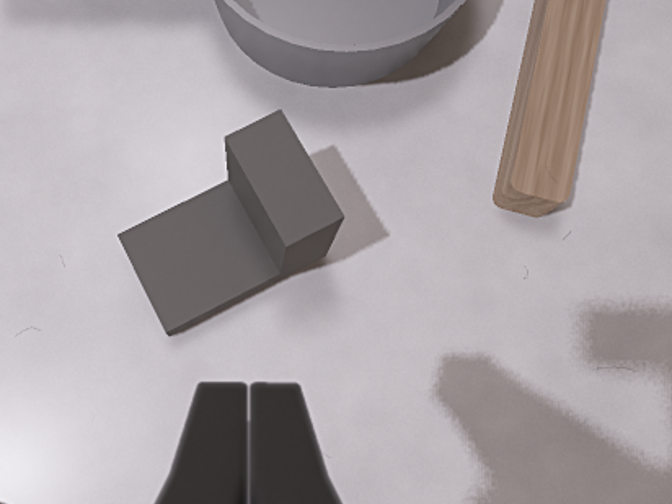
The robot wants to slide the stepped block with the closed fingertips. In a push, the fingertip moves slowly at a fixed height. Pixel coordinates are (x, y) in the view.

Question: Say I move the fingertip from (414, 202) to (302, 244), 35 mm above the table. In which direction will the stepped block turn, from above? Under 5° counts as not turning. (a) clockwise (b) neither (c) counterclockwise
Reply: a
